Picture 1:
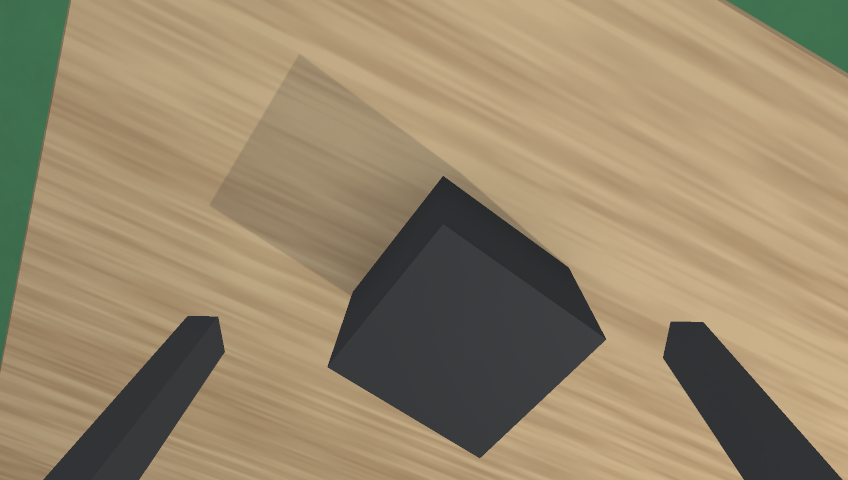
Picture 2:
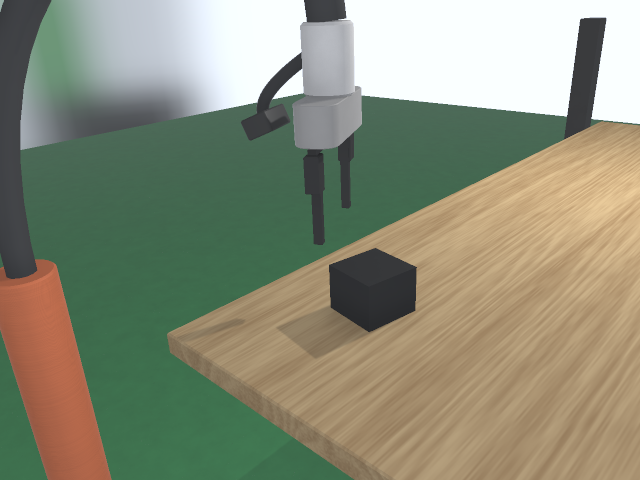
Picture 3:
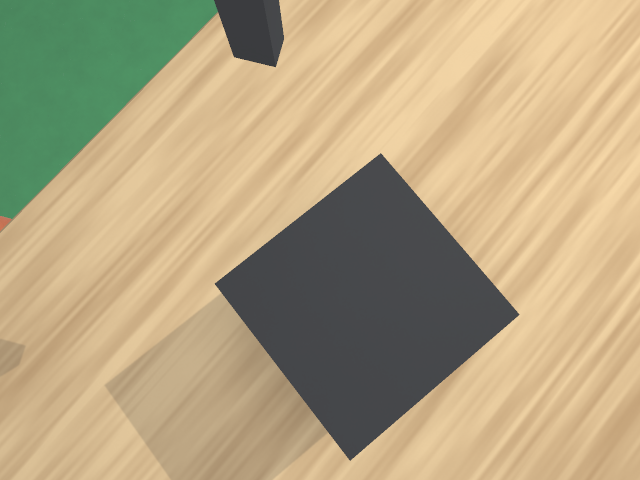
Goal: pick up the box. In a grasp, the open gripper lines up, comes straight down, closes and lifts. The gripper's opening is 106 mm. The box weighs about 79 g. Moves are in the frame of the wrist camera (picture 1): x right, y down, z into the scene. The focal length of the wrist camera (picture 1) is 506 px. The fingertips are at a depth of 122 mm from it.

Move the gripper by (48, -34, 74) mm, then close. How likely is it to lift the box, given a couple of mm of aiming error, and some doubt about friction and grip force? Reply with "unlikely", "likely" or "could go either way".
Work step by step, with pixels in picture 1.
Open fingertips: (420, 209) and (696, 210)
Their height above the table: 29 mm
Way in: clear.
The fingers overlap it by 30 mm from their tips.
They only catch its edge, so the first finger pushes it aside.
Answer: unlikely
